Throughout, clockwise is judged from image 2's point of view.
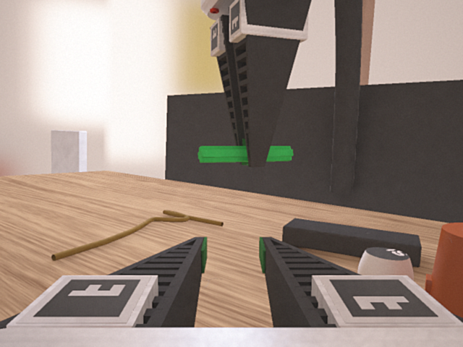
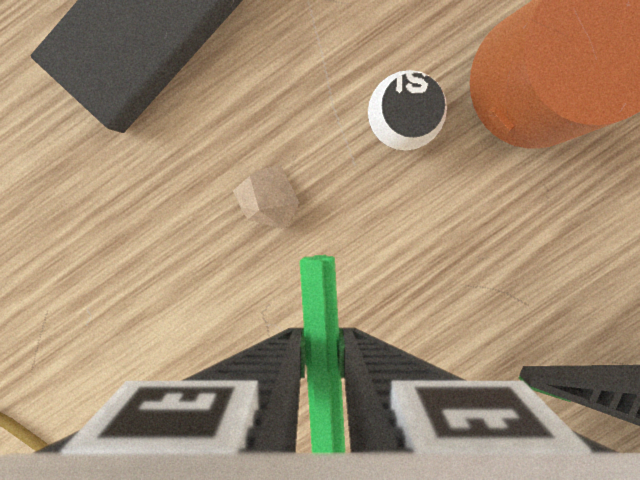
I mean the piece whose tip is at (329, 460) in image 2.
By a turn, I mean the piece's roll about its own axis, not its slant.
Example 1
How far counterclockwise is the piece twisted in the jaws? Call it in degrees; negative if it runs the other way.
-13

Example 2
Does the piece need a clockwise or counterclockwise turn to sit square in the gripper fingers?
Counterclockwise
